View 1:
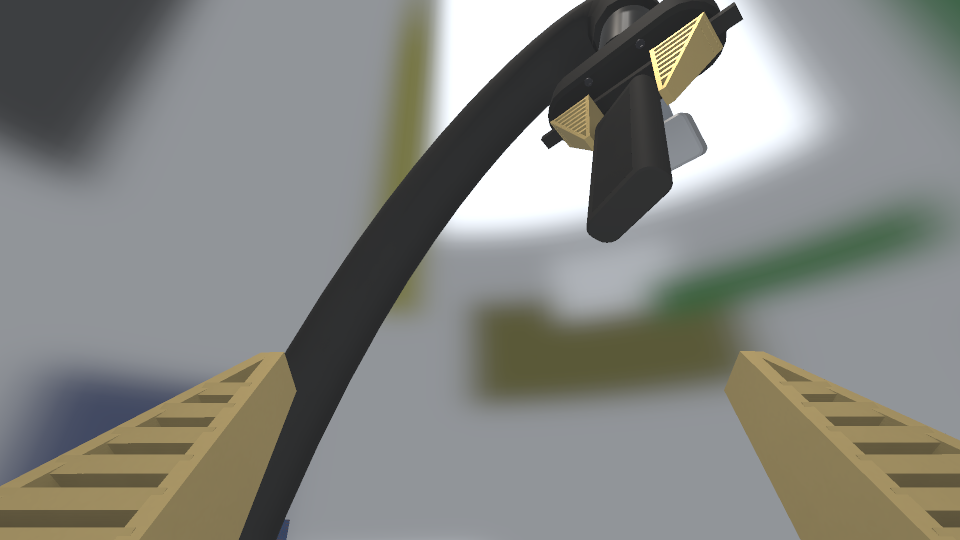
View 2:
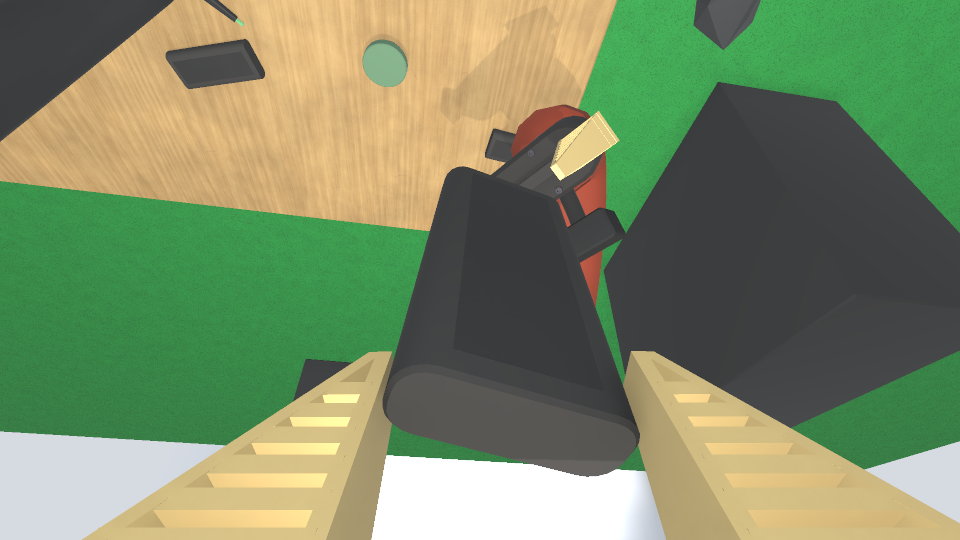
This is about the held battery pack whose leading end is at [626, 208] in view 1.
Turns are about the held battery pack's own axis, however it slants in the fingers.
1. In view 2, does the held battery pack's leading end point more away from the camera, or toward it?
away
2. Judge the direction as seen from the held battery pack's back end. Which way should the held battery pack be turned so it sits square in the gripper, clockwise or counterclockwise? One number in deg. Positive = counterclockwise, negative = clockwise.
+20
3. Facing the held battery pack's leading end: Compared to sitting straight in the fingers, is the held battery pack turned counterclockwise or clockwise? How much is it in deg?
counterclockwise, 20°
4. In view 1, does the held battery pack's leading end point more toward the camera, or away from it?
toward
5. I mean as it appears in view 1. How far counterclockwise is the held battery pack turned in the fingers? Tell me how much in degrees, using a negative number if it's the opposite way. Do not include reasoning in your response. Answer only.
+20
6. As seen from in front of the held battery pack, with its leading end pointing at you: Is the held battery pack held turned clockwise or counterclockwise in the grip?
counterclockwise
